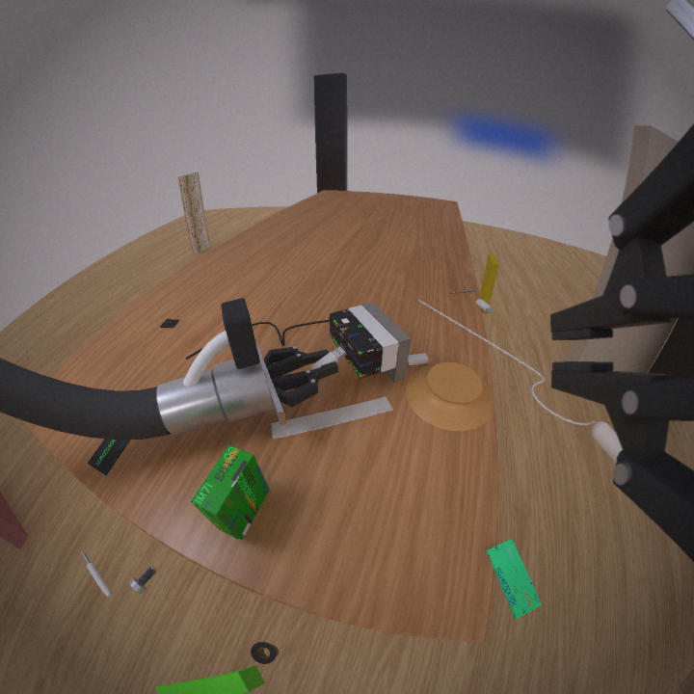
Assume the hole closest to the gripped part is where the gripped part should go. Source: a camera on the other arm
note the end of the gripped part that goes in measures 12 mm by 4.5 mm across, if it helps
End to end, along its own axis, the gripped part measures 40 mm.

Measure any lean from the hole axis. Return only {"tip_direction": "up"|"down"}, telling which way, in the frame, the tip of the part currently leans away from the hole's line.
{"tip_direction": "up"}
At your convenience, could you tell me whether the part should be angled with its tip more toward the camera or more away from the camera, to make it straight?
Away
